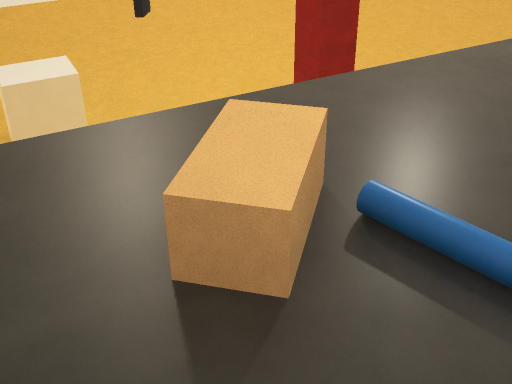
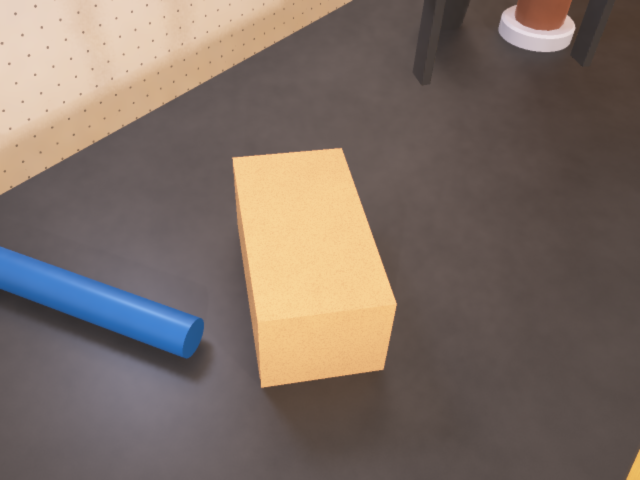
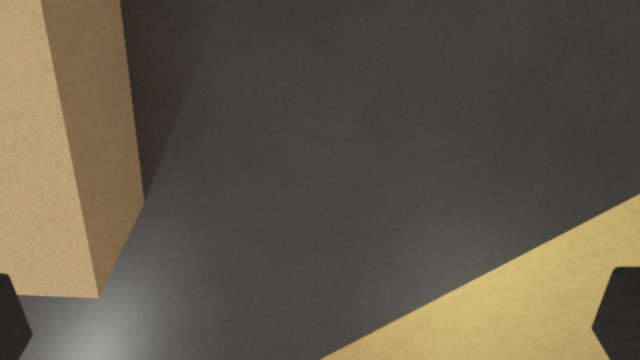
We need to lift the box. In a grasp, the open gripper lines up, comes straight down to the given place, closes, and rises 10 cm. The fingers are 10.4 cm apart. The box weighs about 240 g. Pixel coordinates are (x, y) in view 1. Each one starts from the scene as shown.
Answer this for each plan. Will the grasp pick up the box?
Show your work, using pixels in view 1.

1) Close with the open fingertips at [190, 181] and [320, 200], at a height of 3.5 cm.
Way in: clear.
The fingers overlap it by 3.8 cm from their tips.
Width at the pads: 8.5 cm
Once gripped, the pads press on it head-on.
Weight: about 240 g
Center of mass: [255, 187], 0.3 cm horizontally from the middle of where it's gripped
The pads can hold that.
Answer: Yes

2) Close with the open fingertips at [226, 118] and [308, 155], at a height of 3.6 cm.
Way in: a finger hits the box at [304, 119].
Answer: No

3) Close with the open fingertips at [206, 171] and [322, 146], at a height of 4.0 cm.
Way in: a finger hits the box at [200, 140].
Answer: No
